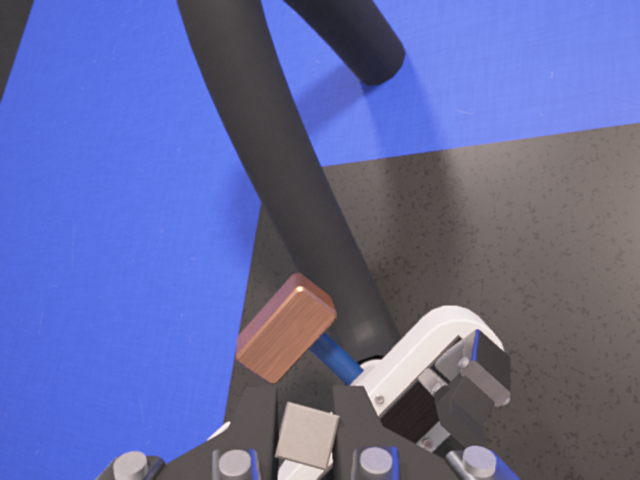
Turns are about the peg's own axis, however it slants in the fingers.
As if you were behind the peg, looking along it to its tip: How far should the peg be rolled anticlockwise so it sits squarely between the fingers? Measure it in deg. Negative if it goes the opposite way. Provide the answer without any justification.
+15
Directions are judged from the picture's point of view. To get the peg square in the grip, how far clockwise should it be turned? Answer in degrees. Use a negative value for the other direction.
-15
